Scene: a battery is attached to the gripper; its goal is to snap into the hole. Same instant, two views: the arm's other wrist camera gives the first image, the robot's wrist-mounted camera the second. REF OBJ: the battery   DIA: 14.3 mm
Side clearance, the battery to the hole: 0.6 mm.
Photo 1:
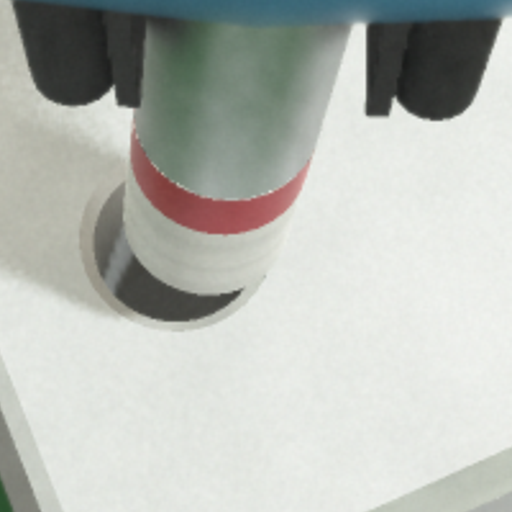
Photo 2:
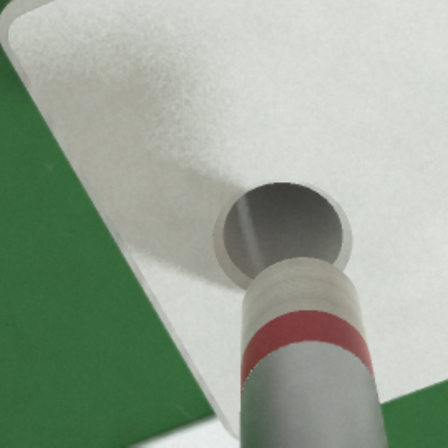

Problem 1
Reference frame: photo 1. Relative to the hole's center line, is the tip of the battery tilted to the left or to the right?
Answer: left
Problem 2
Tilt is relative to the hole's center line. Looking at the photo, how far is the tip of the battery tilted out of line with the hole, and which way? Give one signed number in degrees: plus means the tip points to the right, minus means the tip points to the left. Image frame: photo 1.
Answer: -5°
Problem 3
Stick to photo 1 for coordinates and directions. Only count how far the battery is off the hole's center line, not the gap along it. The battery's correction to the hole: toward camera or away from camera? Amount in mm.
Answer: Away from camera, 2.4 mm.
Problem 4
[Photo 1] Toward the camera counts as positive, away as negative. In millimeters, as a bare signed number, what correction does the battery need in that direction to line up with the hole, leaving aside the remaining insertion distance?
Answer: -2.4
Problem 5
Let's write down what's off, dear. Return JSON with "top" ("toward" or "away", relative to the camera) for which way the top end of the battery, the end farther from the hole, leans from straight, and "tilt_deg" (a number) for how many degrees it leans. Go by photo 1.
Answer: {"top": "away", "tilt_deg": 5}
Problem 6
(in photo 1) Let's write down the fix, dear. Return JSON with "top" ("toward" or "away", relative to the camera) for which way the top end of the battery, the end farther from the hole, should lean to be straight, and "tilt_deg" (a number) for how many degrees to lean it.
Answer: {"top": "toward", "tilt_deg": 5}
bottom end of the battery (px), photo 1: (206, 218)
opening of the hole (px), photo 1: (176, 236)
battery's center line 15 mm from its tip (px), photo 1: (222, 137)
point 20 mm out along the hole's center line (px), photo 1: (174, 156)
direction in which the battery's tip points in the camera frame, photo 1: [-0.11, 0.46, 0.88]
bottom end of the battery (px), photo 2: (301, 310)
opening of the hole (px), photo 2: (282, 240)
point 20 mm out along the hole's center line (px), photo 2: (274, 336)
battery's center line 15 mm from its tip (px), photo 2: (307, 382)
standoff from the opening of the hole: 11.7 mm
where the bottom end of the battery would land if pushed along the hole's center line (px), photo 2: (303, 256)
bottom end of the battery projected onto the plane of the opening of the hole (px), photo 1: (205, 261)
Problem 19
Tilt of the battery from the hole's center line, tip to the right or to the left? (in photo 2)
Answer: left
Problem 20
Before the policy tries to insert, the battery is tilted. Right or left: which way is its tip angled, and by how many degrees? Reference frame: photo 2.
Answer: Left, 4 degrees
